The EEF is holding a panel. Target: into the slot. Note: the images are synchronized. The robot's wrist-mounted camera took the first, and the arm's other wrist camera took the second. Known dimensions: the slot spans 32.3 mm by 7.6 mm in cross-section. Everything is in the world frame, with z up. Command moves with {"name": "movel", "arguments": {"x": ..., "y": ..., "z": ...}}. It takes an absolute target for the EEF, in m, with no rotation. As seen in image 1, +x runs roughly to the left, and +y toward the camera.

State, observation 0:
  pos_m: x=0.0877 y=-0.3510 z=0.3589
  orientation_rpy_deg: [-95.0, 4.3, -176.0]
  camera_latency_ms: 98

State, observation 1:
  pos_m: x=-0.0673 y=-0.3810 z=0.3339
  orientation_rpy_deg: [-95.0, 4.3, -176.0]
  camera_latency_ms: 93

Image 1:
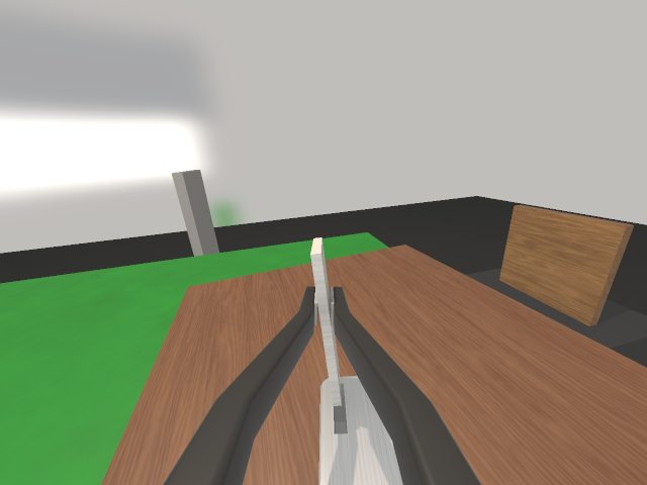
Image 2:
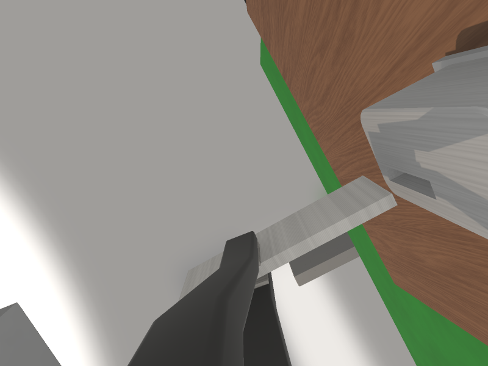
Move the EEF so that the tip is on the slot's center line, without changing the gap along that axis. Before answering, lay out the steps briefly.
Now at x=-0.0673 y=-0.3810 z=0.3339
Move by x=-0.0018 y=0.0080 z=0.0000
x: -0.0673 - 0.0018 = -0.0691
y: -0.3810 + 0.0080 = -0.3730
z: 0.3339 + 0.0000 = 0.3339
So: {"name": "movel", "arguments": {"x": -0.0691, "y": -0.3730, "z": 0.3339}}

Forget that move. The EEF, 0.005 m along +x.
{"name": "movel", "arguments": {"x": -0.0623, "y": -0.3810, "z": 0.3339}}

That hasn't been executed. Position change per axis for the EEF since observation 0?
x=-0.1550 y=-0.0300 z=-0.0250
